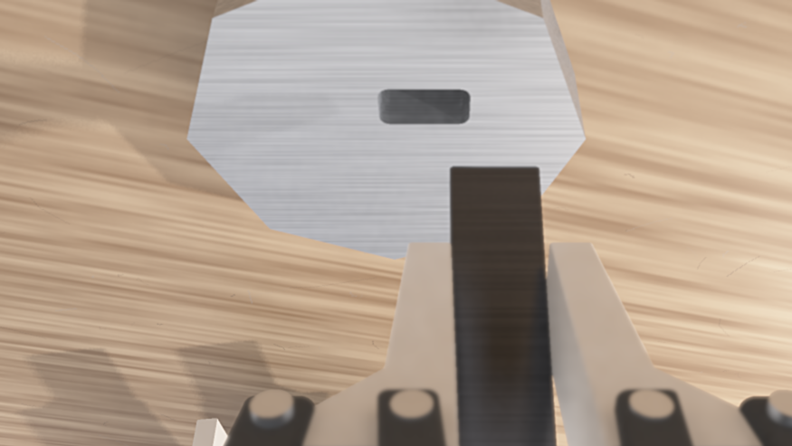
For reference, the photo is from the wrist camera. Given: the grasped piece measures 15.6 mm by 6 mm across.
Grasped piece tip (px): (493, 173)
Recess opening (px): (424, 107)
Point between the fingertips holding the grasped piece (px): (498, 288)
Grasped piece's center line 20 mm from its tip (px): (497, 277)
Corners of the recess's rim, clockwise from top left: (376, 89), (471, 89), (469, 124), (379, 124)
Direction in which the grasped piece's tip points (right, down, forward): [0.00, -0.92, 0.40]
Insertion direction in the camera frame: [0.00, -0.80, 0.60]
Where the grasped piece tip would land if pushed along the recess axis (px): (487, 73)

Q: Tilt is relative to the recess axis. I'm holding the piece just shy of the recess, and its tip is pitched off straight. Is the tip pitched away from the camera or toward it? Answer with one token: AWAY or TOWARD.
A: TOWARD

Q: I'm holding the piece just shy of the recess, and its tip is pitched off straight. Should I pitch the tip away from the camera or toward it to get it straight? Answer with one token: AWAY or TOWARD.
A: AWAY

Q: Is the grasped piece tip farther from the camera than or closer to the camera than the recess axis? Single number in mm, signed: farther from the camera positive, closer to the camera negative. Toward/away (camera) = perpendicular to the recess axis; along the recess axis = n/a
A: -8.2

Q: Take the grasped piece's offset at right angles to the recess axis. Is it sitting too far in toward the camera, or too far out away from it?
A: Too far in toward the camera
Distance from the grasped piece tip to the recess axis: 15.3 mm
